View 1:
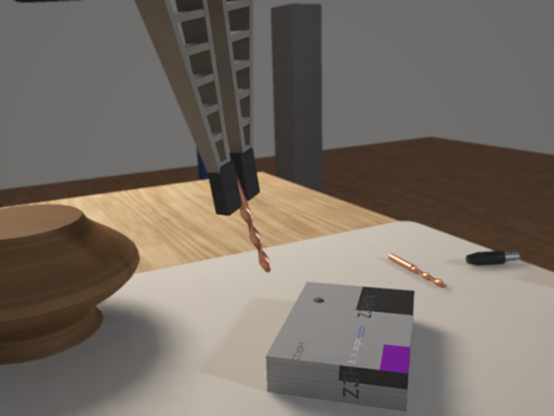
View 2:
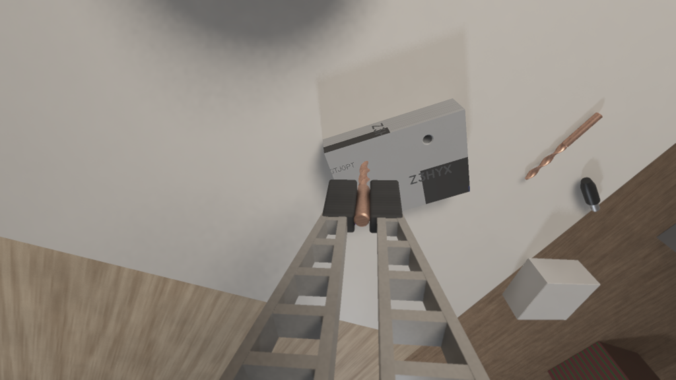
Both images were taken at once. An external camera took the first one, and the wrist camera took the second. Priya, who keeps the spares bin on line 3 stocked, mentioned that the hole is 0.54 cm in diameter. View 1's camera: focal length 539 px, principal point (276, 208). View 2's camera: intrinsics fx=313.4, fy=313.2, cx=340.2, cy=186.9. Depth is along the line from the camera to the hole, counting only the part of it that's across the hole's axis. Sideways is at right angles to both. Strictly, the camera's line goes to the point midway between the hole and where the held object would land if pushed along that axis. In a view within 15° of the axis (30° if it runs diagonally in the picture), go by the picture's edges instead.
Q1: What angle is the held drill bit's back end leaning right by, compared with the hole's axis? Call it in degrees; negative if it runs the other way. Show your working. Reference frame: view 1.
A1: Leading end at (267, 270)
30 mm back along its center line: (244, 208)
If it were straight, that would be at (265, 204)
The difference has a component of 21.3 px left
At about 2.38 px/mm, that's 21.3 / 2.38 = 8.9 mm
Its back end leans asin(8.9 / 30) = 17° that way, so its leading end points right
Answer: -17
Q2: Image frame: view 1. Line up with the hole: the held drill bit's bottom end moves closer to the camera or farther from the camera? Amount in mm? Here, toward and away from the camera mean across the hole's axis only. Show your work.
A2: View 1: leading end at (267, 270), hole at (319, 300)
View 2: leading end at (365, 164), hole at (427, 139)
Let g be the gap along the axis, d the offset away from view 1's camera, and s the offset to the right in view 1
s ≈ -23.8 mm
In view 1 it looks 12.4 mm out along the axis: 0.91 g + 0.42 d + 0.02 s = 12.4
In view 2 it looks -29.0 mm across the axis (right is positive): 0.99 d - 0.14 s = -29.0
Solving: g = 29.2 mm, d = -32.7 mm
Answer: Farther, 32.7 mm
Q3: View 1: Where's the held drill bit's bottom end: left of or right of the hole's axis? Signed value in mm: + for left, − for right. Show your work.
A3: Leading end at (267, 270), hole at (319, 300)
Gap along the axis ≈ 29.5 mm
Pushed straight in, it lands at (269, 332)
Its miss has a component of 49.9 px left
Scale that way ≈ 2.1 px/mm
Offset = 49.9 / 2.1 = 23.8 mm
Answer: 23.8
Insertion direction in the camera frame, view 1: [0.03, 0.96, 0.27]
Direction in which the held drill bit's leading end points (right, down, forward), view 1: [0.33, 0.90, 0.28]
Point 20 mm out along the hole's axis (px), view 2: (440, 157)
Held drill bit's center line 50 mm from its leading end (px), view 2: (362, 212)
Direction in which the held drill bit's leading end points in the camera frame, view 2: [0.09, -0.37, 0.93]
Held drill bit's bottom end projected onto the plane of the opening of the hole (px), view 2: (356, 136)
